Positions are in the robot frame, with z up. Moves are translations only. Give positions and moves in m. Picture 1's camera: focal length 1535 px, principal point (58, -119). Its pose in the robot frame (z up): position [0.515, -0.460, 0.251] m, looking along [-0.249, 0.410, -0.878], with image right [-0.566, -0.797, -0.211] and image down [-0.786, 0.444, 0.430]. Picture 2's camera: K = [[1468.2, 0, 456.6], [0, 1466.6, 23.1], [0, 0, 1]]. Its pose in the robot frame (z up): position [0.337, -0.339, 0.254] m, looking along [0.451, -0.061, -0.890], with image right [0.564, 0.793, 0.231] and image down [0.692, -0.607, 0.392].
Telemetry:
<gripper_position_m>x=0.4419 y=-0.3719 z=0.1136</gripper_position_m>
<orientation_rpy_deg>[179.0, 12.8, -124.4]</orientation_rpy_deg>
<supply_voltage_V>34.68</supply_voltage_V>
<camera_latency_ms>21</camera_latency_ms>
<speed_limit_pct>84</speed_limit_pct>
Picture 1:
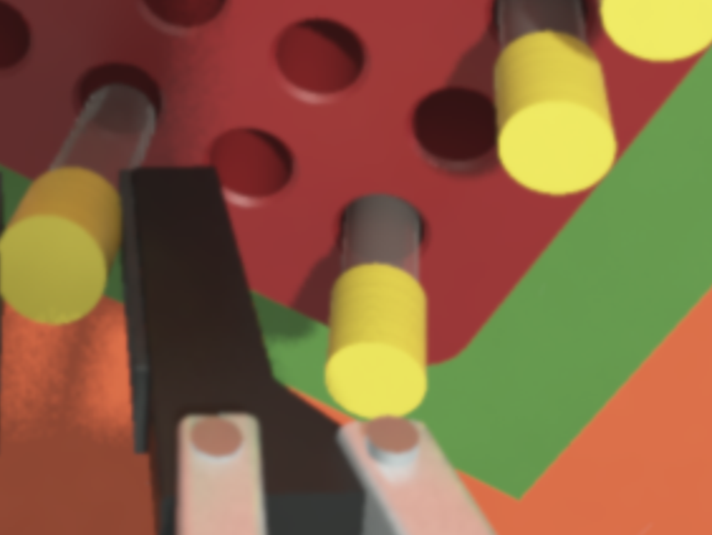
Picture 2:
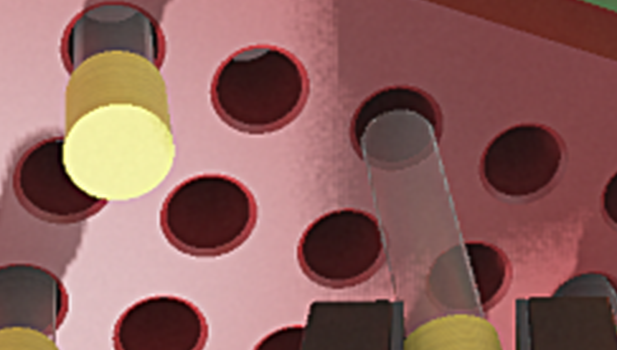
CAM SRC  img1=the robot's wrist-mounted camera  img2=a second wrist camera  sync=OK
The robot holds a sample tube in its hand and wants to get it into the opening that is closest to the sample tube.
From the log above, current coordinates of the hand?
x=0.4419 y=-0.3719 z=0.1136

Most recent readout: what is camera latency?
21 ms

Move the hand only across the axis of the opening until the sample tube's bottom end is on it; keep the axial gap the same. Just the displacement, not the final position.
x=0.0008 y=0.0002 z=0.0000
